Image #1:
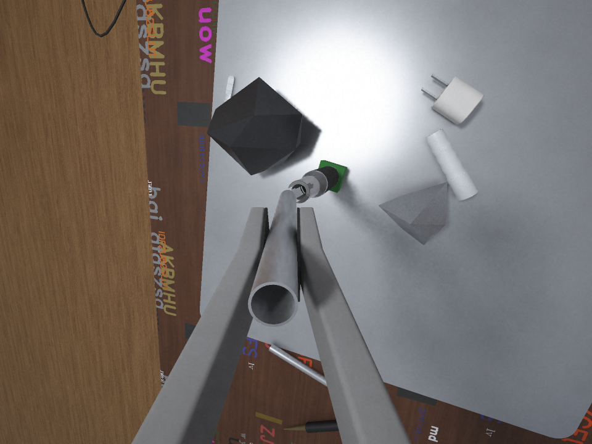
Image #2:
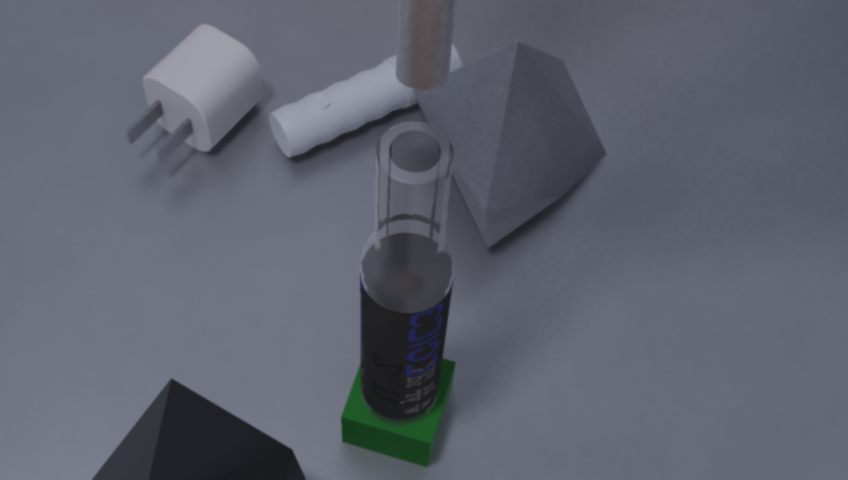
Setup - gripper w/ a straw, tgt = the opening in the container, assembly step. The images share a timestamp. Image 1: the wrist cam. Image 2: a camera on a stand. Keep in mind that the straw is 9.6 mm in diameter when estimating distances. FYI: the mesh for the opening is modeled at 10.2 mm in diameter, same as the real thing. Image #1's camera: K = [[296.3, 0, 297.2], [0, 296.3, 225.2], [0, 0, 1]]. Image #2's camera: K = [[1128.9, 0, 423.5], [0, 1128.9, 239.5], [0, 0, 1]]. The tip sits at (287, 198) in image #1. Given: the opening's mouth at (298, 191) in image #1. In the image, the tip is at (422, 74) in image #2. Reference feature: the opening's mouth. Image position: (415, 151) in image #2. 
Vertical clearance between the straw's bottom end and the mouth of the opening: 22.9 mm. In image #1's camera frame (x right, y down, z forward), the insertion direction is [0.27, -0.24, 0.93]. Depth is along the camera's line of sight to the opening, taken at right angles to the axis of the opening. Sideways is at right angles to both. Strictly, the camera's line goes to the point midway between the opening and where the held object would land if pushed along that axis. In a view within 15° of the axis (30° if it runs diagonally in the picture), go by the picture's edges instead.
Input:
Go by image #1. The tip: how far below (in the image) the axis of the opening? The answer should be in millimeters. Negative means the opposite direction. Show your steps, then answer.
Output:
Tip at (287, 198), opening at (298, 191)
Gap along the axis ≈ 22.9 mm
Pushed straight in, it lands at (298, 192)
Its miss has a component of 0.6 px toward the bottom of the picture
Scale that way ≈ 1.54 px/mm
Offset = 0.6 / 1.54 = 0.4 mm
Final answer: 0.4
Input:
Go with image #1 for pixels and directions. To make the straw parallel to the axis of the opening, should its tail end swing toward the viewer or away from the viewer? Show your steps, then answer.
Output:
Tip at (287, 198)
50 mm back along its center line: (285, 218)
If it were straight, that would be at (251, 216)
The difference has a component of 26.6 px toward the viewer
At about 2.17 px/mm, that's 26.6 / 2.17 = 12.3 mm
Its tail end leans asin(12.3 / 50) = 14° that way, so its tip points away from the viewer
Final answer: Away
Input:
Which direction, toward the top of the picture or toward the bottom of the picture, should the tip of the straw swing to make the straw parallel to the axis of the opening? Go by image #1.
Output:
Down
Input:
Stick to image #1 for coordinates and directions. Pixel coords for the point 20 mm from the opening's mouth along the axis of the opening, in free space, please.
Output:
(289, 196)
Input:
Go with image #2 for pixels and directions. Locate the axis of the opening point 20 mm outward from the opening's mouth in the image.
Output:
(419, 85)
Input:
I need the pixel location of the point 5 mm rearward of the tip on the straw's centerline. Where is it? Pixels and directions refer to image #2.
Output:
(423, 50)
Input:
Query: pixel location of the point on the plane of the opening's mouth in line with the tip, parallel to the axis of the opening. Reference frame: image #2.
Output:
(417, 151)
